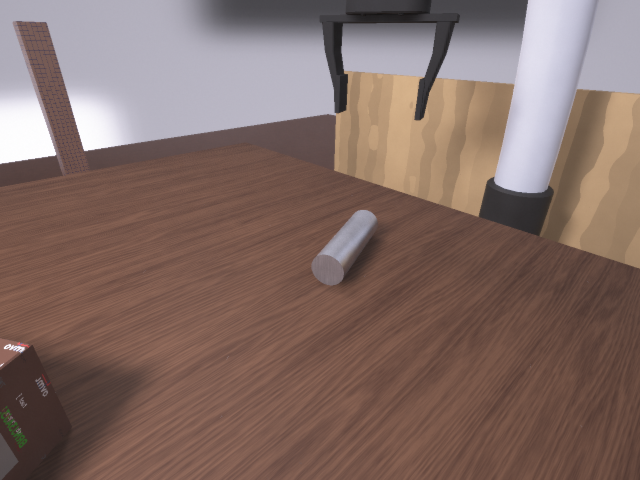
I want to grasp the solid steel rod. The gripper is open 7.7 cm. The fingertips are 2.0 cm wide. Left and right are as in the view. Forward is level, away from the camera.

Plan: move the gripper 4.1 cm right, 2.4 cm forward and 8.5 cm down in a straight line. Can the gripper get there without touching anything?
Yes
